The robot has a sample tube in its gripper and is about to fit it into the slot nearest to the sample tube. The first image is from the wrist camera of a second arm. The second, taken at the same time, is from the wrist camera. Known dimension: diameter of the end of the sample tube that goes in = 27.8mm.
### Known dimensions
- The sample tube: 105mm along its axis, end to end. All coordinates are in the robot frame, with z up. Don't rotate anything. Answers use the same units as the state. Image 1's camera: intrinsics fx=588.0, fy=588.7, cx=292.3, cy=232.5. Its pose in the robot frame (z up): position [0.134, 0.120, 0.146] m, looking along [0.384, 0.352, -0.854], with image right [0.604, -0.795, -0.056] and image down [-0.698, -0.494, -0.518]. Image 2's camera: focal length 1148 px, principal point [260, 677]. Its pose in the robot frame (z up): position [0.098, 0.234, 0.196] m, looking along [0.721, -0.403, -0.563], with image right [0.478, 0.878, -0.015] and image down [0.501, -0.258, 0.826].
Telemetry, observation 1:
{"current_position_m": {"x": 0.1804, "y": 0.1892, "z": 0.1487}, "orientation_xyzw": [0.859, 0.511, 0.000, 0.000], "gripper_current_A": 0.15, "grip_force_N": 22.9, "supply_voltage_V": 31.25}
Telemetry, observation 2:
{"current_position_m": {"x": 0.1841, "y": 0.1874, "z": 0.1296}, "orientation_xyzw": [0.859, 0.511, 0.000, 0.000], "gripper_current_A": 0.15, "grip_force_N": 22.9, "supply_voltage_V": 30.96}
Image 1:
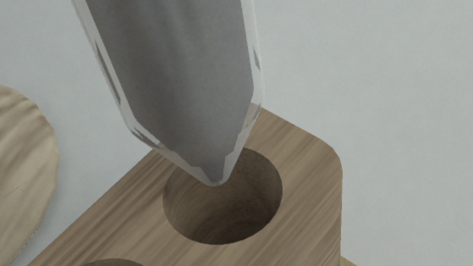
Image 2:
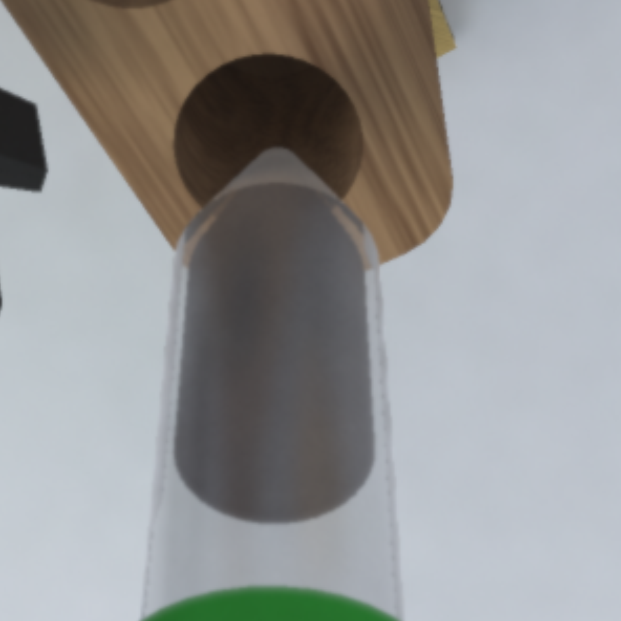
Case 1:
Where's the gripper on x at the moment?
0.1841 m
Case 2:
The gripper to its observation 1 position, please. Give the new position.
{"x": 0.1804, "y": 0.1892, "z": 0.1487}
